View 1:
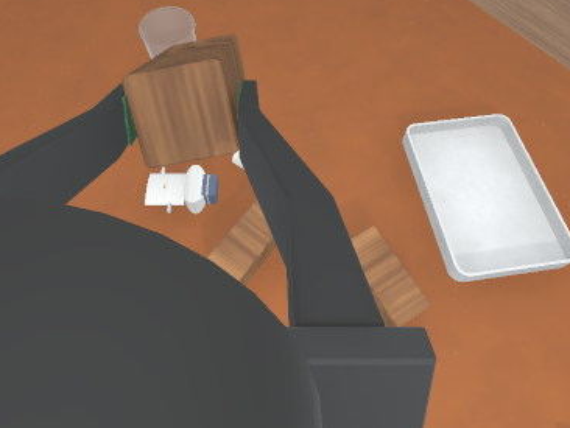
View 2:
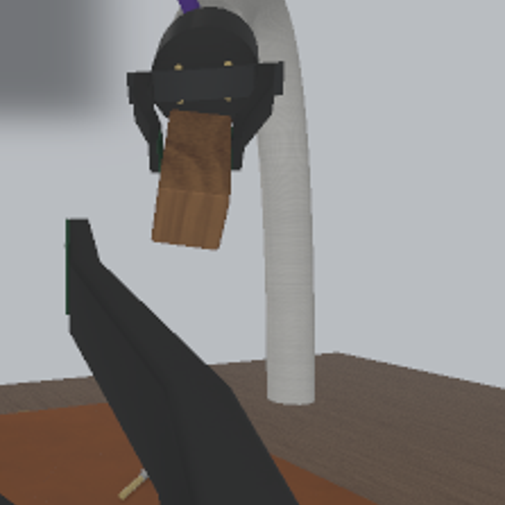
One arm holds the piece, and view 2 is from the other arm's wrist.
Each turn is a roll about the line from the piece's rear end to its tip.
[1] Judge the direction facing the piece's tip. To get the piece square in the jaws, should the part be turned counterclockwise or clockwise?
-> counterclockwise
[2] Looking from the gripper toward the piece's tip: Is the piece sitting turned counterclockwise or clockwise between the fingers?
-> counterclockwise
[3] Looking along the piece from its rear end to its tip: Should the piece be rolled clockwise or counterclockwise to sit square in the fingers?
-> clockwise
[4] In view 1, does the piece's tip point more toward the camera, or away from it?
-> away
